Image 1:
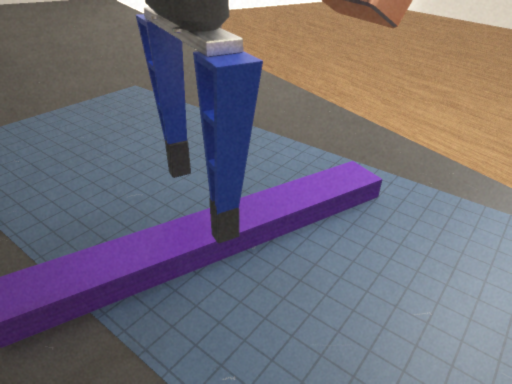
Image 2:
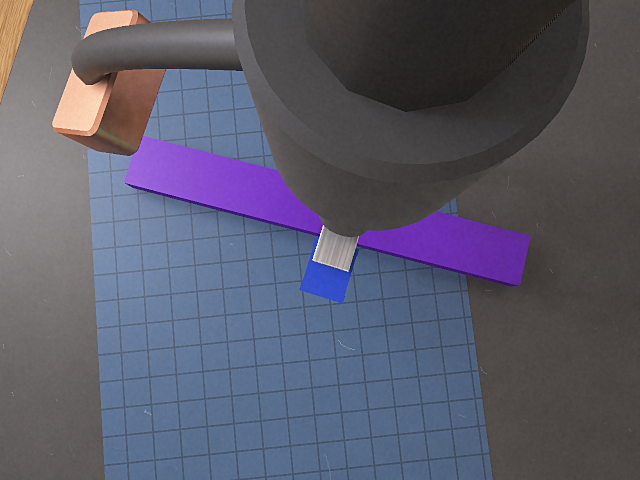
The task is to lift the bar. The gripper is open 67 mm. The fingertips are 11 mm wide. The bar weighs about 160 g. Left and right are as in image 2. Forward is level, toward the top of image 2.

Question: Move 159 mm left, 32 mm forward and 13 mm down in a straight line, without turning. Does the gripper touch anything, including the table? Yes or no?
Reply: No
